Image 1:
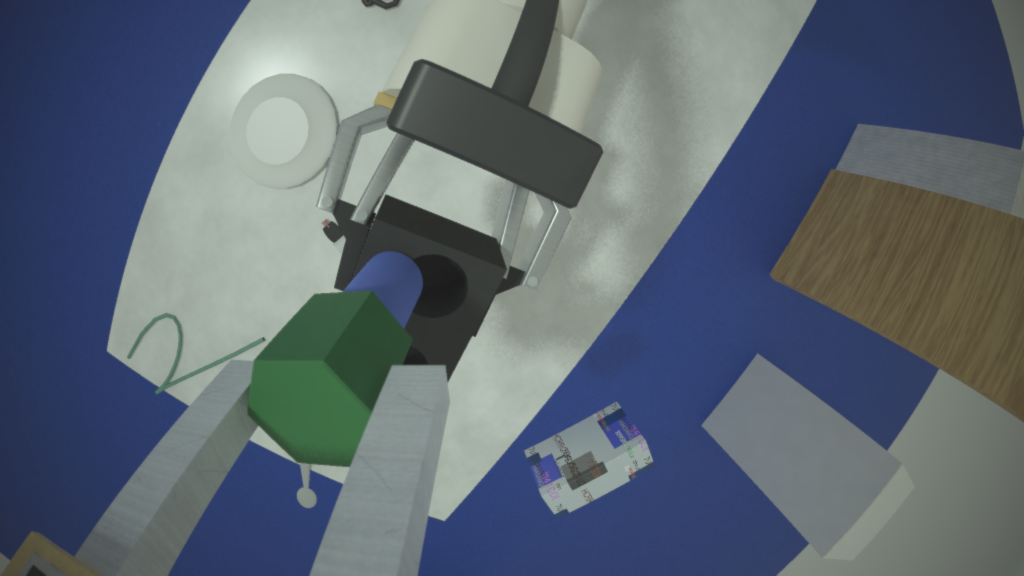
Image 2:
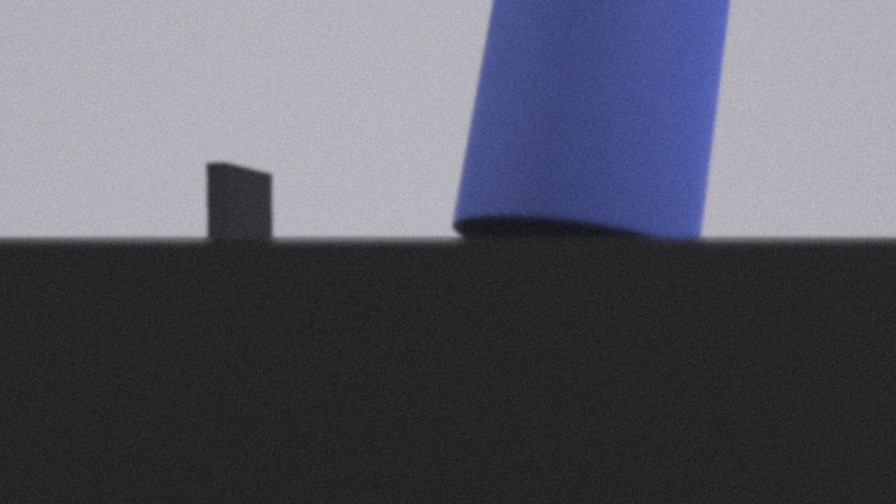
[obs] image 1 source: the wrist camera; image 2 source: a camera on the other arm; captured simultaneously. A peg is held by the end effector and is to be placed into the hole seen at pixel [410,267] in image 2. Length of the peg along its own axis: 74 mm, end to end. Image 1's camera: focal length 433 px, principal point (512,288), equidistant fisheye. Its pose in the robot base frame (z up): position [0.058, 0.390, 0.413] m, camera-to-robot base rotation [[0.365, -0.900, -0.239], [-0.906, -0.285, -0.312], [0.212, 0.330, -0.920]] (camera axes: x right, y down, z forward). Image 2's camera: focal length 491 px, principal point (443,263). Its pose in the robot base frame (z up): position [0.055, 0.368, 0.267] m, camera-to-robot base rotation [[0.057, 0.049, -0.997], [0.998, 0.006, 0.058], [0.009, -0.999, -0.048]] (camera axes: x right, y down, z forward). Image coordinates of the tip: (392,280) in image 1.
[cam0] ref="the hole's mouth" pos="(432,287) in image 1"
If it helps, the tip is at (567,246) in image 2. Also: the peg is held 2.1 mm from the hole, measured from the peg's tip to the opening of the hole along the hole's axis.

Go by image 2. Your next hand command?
Tilt the peg's tail end 10° to the left, pivoting on its tip. Shift the peg 14.2 mm to the left and 3.2 mm toward the viewer. Then guide it straight in.
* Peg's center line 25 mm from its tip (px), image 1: (371,312)
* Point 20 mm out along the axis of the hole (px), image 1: (432,316)
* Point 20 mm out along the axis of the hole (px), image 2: (411,52)
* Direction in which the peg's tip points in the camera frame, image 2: [-0.18, 0.98, -0.11]
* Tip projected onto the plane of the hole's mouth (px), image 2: (567,269)
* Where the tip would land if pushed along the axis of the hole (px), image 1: (393,278)
